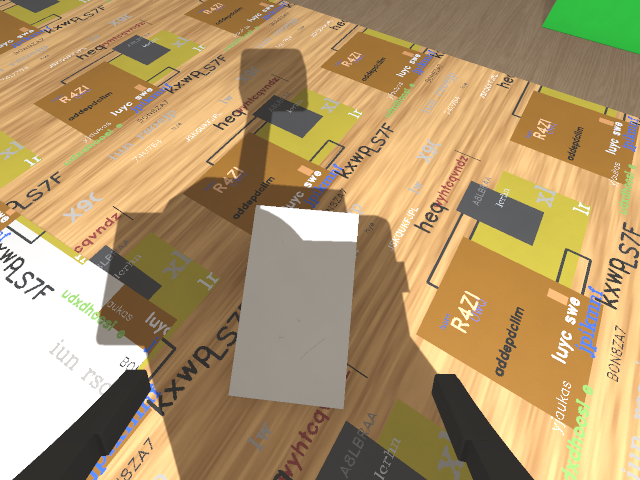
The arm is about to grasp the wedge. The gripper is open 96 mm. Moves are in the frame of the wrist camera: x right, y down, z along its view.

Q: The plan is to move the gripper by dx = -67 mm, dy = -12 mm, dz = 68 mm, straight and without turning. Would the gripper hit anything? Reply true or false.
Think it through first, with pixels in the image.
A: Path of the gripper's tip: (290, 381) to (182, 304)
Height above the table: 50 mm to -4 mm
After 61 mm, a finger hits the wedge at (323, 333).
Answer: true

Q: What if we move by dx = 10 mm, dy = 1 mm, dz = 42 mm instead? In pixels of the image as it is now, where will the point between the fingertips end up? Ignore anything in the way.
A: (319, 343)

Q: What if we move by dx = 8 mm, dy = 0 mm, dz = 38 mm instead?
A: (315, 343)
